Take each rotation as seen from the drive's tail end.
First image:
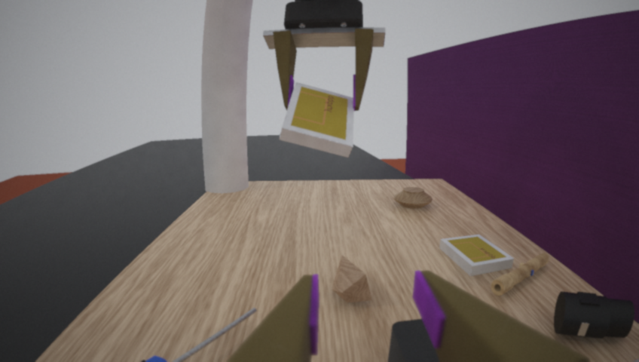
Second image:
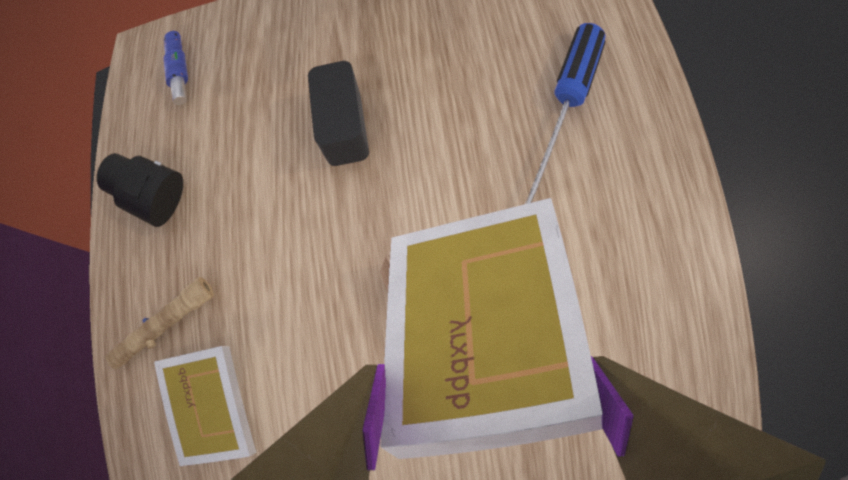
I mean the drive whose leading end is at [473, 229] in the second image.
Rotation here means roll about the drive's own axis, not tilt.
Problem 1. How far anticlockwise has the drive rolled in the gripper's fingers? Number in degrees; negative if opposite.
+18
